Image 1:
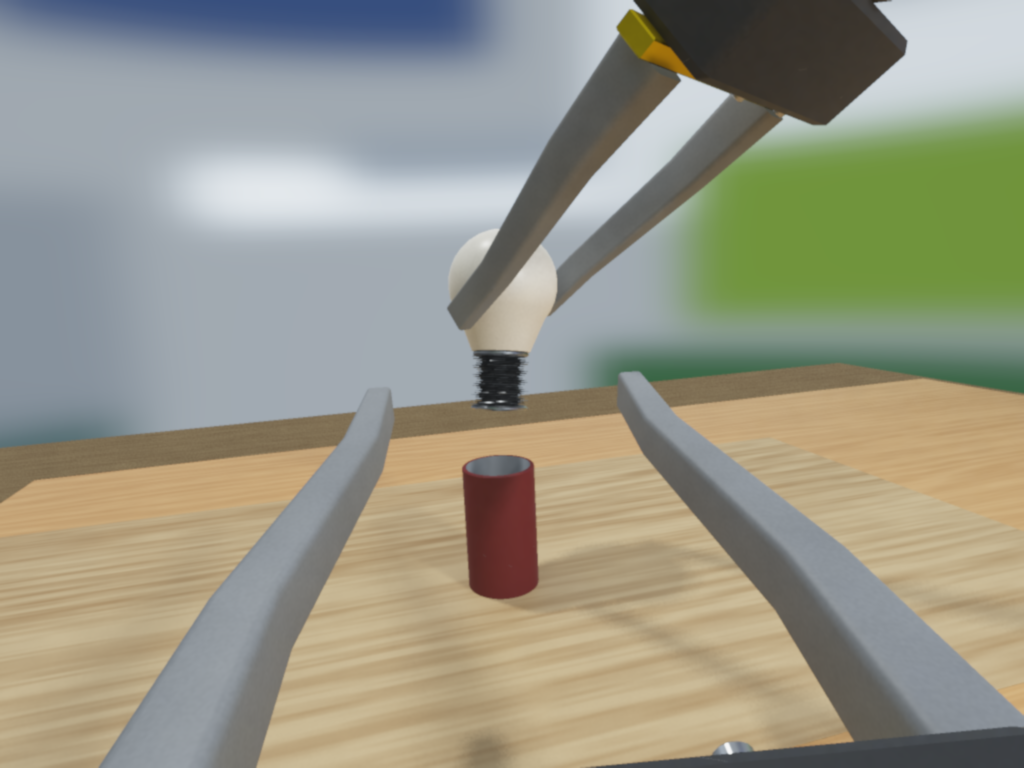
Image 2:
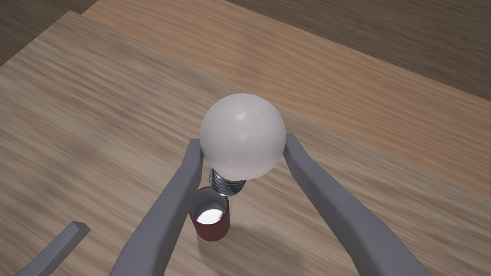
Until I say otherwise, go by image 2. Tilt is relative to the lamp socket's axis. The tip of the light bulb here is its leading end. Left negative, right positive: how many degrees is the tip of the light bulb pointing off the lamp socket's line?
-11°
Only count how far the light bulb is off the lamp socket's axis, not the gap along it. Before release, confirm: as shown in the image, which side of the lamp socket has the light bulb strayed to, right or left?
Right
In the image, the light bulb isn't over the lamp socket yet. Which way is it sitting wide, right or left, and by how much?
Right, 15.1 mm
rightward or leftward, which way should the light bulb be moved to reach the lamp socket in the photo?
leftward
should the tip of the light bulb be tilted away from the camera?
yes
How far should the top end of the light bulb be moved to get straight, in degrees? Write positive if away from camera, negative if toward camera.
-3°
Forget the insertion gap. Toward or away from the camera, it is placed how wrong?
Too far away from the camera
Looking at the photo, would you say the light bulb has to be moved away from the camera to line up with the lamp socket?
No
